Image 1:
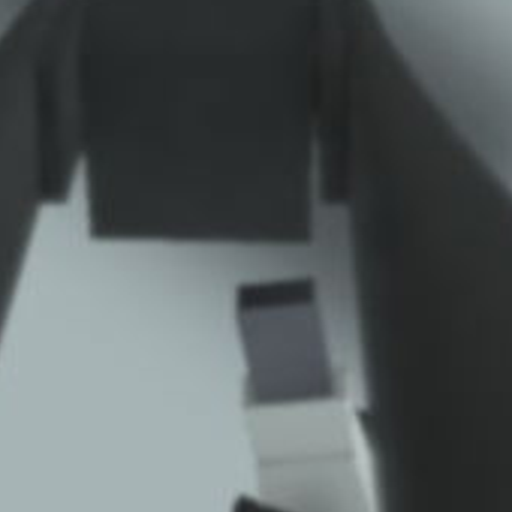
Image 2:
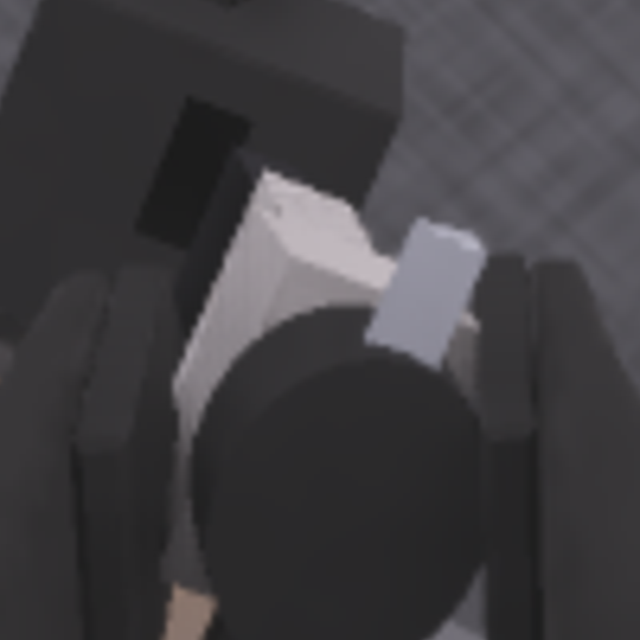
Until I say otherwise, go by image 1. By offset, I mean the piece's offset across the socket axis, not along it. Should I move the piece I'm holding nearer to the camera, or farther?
I should move it nearer.
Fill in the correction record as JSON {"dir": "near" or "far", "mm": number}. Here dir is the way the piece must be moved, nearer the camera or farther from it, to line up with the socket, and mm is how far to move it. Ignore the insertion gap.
{"dir": "near", "mm": 2.1}
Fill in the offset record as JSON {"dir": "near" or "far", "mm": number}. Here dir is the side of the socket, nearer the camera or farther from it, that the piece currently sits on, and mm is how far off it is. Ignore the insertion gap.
{"dir": "far", "mm": 2.1}
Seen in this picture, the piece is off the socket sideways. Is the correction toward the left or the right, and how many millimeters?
Toward the left, 4.2 mm
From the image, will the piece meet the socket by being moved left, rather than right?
Yes
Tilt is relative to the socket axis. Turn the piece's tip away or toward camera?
away
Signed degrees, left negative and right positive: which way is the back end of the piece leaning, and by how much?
+8°
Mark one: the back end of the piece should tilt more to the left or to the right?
left
